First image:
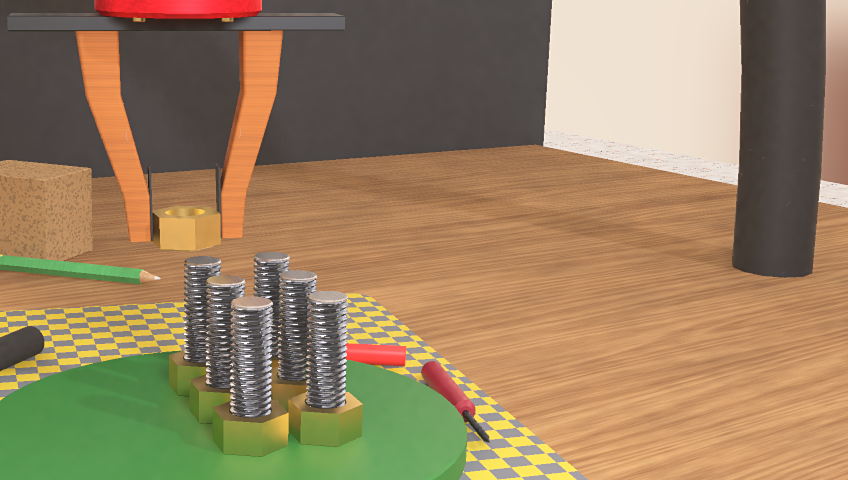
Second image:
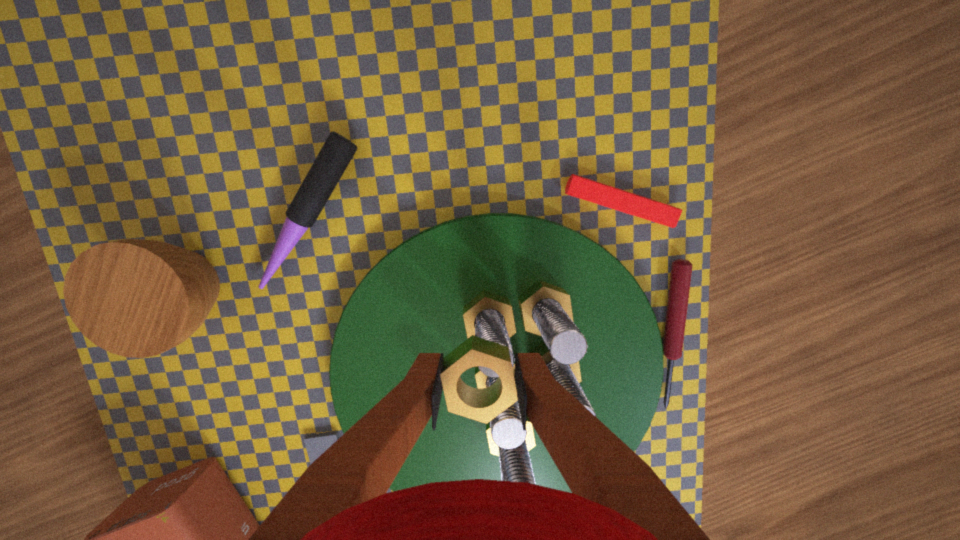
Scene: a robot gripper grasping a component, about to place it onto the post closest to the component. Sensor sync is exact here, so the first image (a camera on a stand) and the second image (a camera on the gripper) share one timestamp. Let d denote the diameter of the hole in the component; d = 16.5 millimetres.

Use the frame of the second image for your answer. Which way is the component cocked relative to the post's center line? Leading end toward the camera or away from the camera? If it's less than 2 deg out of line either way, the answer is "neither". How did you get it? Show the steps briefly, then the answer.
If it were straight, the component would be seen about 27° from end-on
It's seen about 27° from end-on
Its tail end leans 27 - 27 = 0°
Answer: neither

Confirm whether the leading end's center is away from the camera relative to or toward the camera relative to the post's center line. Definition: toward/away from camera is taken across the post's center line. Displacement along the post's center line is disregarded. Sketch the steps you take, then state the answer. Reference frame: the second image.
The second image: leading end at (479, 369), post at (495, 361)
The first image: leading end at (186, 243), post at (202, 260)
Let g be the gap along the axis, d the offset away from the second image's camera, and s the offset to the right in the second image
s ≈ -6.8 mm
In the second image it looks 2.2 mm out along the axis: 0.44 g + 0.9 d + 0.04 s = 2.2
In the first image it looks 6.9 mm out along the axis: 0.97 g - 0.23 d + 0.04 s = 6.9
Solving: g = 7.2 mm, d = -0.8 mm
Answer: toward

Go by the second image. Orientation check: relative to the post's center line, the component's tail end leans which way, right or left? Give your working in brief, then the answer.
Leading end at (479, 369)
10 mm back along its center line: (479, 382)
If it were straight, that would be at (480, 382)
The difference has a component of 0.8 px left
At about 2.73 px/mm, that's 0.8 / 2.73 = 0.3 mm
Its tail end leans asin(0.3 / 10) = 2° that way, so its leading end points right
Answer: left
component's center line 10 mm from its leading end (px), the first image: (185, 220)
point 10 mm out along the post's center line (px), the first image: (202, 237)
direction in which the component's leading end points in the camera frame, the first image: [-0.01, 0.98, 0.22]
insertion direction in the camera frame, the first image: [-0.04, 0.98, 0.21]
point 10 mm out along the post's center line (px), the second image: (497, 372)
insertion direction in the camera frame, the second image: [-0.03, -0.21, 0.98]
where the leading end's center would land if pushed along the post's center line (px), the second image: (478, 361)
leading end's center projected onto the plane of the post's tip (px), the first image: (186, 260)

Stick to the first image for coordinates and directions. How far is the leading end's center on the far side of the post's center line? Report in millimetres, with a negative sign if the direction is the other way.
-0.5

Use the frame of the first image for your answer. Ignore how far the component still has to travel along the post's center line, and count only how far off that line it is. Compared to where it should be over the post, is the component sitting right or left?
left

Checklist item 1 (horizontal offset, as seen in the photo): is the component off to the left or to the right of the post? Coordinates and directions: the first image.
Left
